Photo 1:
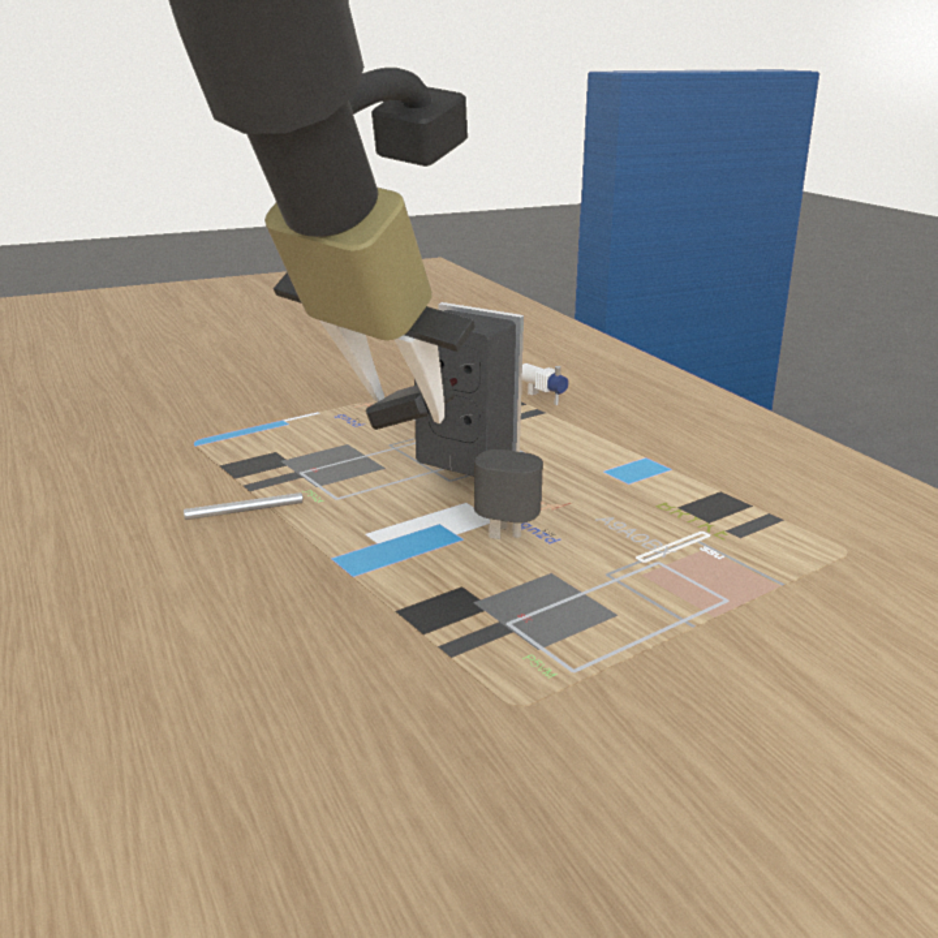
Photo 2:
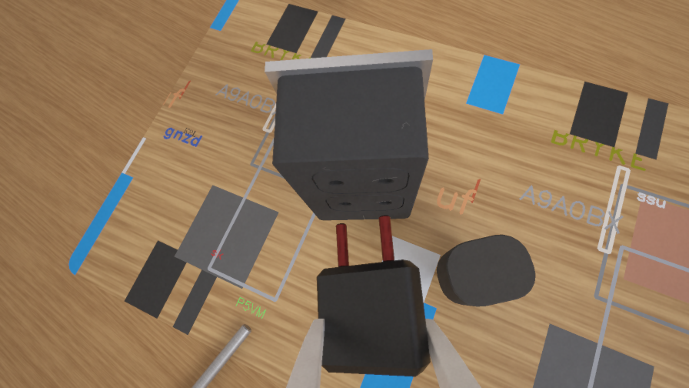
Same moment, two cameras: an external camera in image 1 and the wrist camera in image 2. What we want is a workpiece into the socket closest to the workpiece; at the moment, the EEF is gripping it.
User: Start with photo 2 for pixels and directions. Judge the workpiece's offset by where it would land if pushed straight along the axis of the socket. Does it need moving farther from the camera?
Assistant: No.
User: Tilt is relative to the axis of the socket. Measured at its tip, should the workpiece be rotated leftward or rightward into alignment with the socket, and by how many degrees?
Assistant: Rightward, 4°
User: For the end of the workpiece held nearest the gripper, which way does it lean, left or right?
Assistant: right
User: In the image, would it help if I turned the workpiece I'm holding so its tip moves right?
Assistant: Yes
